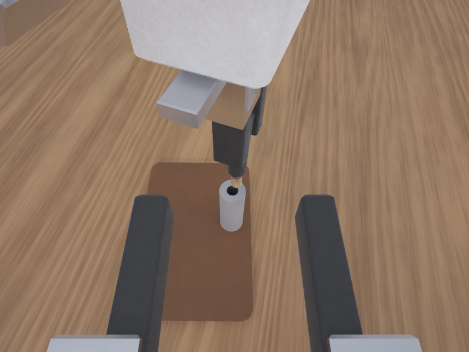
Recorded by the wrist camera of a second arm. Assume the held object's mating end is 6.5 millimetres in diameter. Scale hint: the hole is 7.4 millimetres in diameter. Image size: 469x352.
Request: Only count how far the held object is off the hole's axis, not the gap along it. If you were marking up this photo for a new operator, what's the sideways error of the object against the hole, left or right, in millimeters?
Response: Right, 2.0 mm
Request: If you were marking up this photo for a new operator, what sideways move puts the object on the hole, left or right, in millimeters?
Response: Left, 2.0 mm
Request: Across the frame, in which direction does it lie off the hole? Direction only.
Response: right
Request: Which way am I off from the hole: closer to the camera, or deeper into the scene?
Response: Deeper into the scene.
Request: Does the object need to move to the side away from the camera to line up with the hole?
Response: No
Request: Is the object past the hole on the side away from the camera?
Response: Yes
